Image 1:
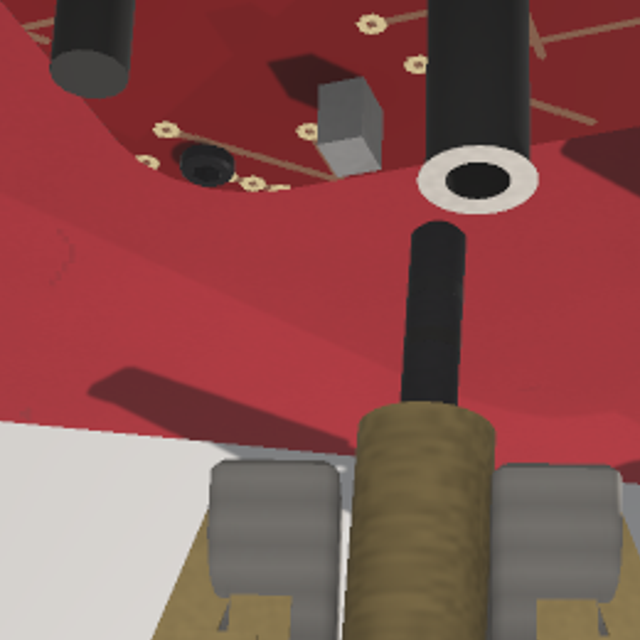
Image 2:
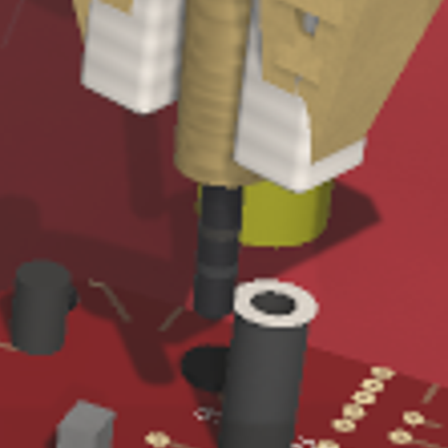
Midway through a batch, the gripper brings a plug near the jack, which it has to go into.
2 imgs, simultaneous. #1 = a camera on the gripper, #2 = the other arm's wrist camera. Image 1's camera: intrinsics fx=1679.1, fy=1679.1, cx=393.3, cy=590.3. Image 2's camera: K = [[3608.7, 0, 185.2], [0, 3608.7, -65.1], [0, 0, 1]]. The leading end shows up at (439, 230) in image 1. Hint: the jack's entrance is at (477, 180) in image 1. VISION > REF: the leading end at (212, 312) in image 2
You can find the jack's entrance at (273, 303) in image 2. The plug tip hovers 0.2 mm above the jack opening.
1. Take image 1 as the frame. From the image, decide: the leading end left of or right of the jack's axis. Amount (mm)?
left, 2 mm
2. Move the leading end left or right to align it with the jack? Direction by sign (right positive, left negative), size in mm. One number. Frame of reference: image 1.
+2
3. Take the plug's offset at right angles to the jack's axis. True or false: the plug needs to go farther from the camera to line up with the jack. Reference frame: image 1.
False
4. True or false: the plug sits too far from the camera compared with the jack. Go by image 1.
True
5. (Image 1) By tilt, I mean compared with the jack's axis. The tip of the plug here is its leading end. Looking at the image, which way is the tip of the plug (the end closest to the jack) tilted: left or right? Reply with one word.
right
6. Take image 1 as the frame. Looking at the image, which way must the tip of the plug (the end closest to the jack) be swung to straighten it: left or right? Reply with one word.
left
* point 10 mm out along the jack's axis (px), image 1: (477, 328)
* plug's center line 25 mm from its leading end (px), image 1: (416, 604)
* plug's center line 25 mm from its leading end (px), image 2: (235, 41)
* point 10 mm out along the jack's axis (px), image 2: (287, 200)
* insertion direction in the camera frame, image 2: [-0.10, 0.90, 0.43]
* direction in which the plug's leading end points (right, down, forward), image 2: [-0.07, 0.91, 0.40]
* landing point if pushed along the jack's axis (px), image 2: (212, 314)
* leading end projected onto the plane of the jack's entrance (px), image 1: (439, 228)
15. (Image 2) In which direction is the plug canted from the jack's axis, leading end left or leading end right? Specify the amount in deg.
right, 2°
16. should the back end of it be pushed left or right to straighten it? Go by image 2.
right
